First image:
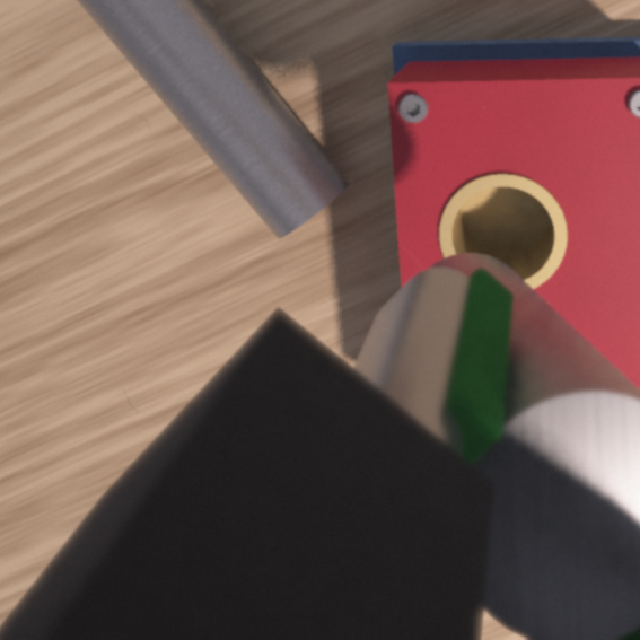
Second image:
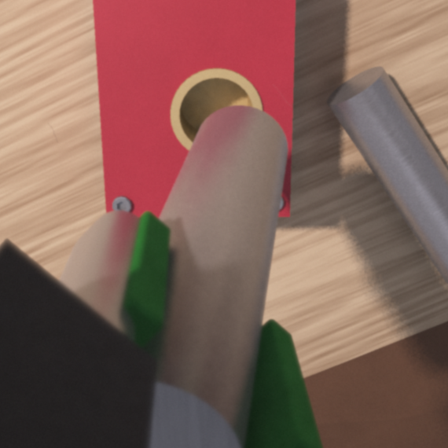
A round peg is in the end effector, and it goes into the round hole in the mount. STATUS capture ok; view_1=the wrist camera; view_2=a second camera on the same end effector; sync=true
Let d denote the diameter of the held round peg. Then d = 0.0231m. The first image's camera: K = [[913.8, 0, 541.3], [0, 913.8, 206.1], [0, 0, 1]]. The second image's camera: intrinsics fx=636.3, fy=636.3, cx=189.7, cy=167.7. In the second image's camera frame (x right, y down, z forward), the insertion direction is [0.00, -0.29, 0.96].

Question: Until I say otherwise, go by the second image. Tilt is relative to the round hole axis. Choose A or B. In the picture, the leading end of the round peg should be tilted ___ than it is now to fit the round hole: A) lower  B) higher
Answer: A
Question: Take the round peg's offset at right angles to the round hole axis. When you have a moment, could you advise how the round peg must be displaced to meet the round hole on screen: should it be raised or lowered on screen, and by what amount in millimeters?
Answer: Lowered, 0.7 mm
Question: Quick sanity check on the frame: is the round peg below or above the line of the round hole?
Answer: Above
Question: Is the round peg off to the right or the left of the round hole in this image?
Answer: The right
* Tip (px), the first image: (468, 315)
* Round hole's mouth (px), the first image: (503, 236)
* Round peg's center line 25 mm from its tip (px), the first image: (487, 348)
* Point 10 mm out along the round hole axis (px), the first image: (501, 250)
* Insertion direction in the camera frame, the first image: [0.00, -0.29, 0.96]
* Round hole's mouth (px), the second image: (216, 114)
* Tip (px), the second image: (241, 148)
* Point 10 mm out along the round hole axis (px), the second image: (217, 121)
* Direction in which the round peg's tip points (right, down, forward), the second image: [0.20, -0.47, 0.86]
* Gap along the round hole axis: 43.2 mm
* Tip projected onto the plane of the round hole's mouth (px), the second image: (230, 112)
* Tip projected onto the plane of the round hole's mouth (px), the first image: (483, 239)
